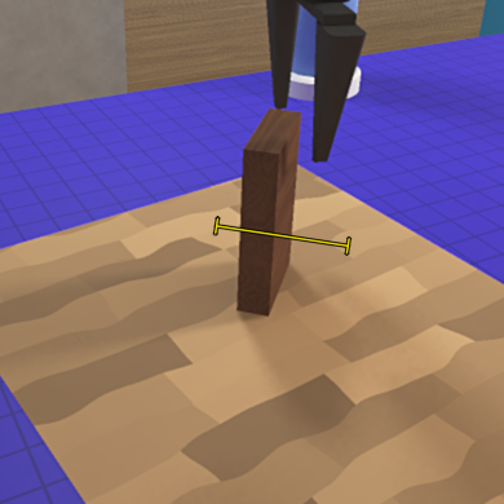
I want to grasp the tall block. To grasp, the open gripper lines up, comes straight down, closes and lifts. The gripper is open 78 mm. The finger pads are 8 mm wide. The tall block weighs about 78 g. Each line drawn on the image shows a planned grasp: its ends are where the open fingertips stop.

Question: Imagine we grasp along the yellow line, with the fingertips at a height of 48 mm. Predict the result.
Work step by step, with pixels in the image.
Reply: Open fingertips: (216, 226) and (347, 245)
Way in: clear.
The fingers overlap it by 59 mm from their tips.
Width at the pads: 24 mm
Once gripped, the pads press on it head-on.
Weight: about 78 g
Center of mass: (268, 212), 15 mm horizontally from the middle of where it's gripped
The pads can hold that.
Answer: It's held firmly, and lifts cleanly.
